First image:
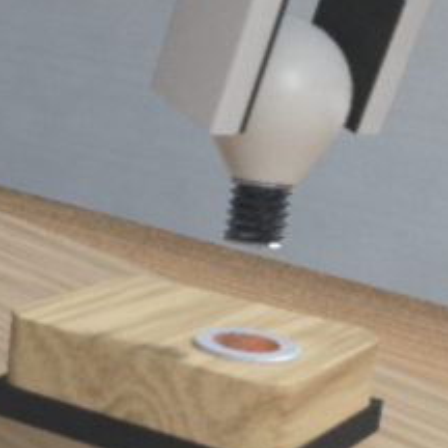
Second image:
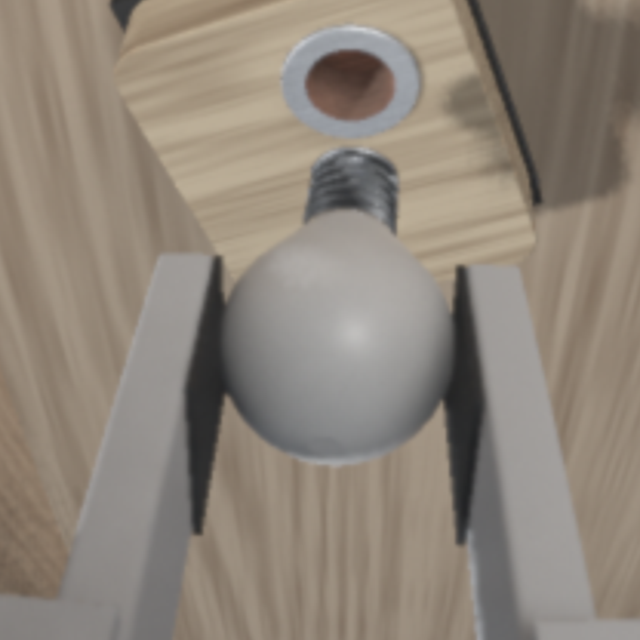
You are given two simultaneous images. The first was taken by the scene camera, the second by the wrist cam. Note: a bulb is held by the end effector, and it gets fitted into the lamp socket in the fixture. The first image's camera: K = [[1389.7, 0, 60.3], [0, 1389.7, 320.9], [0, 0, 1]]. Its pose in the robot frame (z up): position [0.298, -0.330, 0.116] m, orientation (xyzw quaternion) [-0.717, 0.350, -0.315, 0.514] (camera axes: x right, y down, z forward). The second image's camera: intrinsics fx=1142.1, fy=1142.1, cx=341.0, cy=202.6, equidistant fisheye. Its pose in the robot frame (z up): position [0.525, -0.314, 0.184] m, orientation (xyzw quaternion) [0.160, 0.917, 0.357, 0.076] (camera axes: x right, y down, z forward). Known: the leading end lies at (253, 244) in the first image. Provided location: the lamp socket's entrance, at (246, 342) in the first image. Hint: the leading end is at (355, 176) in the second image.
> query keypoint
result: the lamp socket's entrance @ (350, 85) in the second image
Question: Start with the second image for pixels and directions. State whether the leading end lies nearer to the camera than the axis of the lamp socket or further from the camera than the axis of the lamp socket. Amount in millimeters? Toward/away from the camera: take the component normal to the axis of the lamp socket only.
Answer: further, 1 mm

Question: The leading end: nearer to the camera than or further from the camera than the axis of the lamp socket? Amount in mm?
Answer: further, 1 mm
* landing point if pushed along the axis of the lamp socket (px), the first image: (240, 342)
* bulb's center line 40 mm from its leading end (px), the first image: (279, 55)
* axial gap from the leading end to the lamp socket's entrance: 22 mm
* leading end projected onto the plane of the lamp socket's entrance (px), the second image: (357, 88)
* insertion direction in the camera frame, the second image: [0.03, -0.68, 0.73]

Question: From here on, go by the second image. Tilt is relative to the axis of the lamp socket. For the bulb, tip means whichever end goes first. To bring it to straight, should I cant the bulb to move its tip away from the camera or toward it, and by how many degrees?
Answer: Tip away from the camera, 3°
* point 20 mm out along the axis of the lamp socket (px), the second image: (347, 164)

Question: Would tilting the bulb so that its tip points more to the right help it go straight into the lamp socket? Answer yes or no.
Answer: no

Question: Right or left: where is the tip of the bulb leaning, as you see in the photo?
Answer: right
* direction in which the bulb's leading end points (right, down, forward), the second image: [0.09, -0.71, 0.69]
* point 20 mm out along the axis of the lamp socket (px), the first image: (258, 253)

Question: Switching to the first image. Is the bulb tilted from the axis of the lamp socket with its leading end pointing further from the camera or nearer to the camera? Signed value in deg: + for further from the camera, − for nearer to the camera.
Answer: -5

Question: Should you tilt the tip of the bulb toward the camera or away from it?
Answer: away
